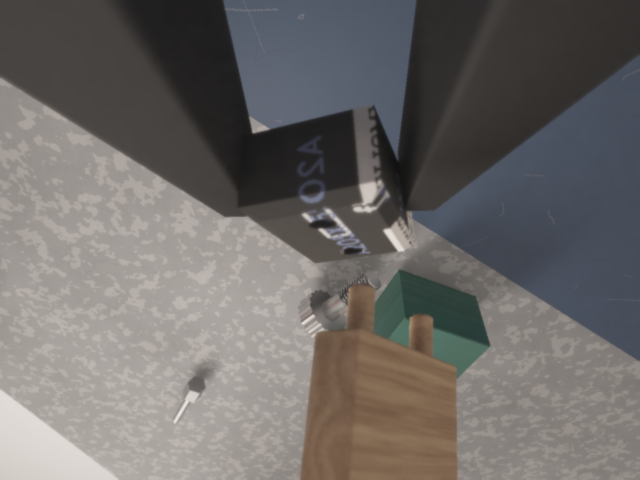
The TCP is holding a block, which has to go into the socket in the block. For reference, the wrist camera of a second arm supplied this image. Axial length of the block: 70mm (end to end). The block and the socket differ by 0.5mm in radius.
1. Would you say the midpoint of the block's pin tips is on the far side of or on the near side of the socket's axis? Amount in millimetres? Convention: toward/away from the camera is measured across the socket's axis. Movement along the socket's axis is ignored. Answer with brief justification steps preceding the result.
Leading end at (394, 302), socket at (338, 238)
Gap along the axis ≈ 15.2 mm
Pushed straight in, it lands at (386, 226)
Its miss has a component of 8.0 px to the near side
Scale that way ≈ 1.56 px/mm
Offset = 8.0 / 1.56 = 5.1 mm
Answer: near side, 5.1 mm
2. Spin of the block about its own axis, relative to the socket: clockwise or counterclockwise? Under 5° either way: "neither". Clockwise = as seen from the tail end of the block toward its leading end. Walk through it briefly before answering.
Across its leading end, its midline runs from (384, 303) to (404, 301)
Matched to the socket, that would run from (382, 302) to (405, 302)
So it's rolled about 22° counterclockwise
Answer: counterclockwise
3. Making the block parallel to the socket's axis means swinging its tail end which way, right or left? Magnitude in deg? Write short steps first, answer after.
Leading end at (394, 302)
20 mm back along its center line: (389, 414)
If it were straight, that would be at (405, 414)
The difference has a component of 16.5 px left
At about 5.79 px/mm, that's 16.5 / 5.79 = 2.8 mm
Its tail end leans asin(2.8 / 20) = 8° that way, so its leading end points right
Answer: right, 8°
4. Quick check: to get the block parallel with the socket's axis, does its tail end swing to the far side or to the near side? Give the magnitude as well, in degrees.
far side, 6°
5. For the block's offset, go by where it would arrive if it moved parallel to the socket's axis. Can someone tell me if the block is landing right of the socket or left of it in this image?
It's landing right of it.
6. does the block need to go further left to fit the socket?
yes
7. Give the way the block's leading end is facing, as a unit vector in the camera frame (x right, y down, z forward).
[0.10, -0.91, 0.40]
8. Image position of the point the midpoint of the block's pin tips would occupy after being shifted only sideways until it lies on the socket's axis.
(343, 310)
